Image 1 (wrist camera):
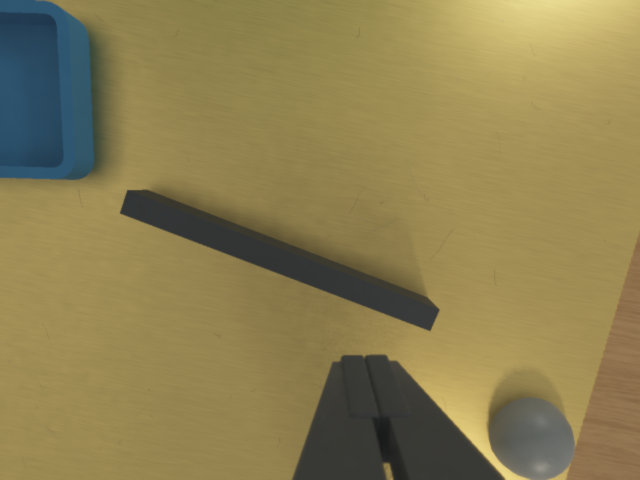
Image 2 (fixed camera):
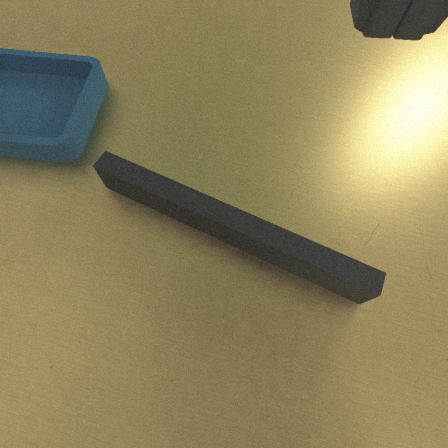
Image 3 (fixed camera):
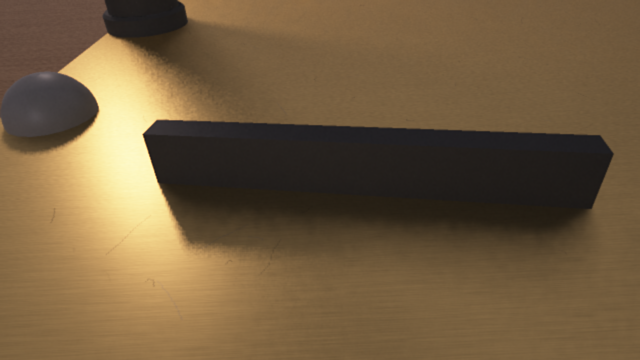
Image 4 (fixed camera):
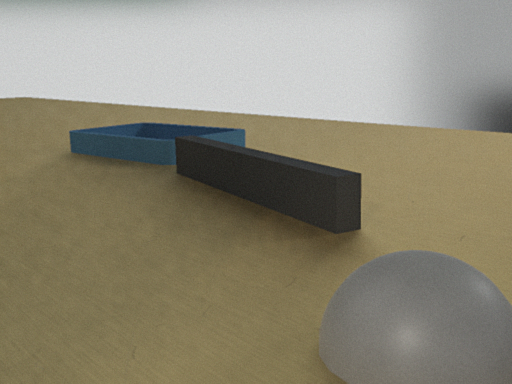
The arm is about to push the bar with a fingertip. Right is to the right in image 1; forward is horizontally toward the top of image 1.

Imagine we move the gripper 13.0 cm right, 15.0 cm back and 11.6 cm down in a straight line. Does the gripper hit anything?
No
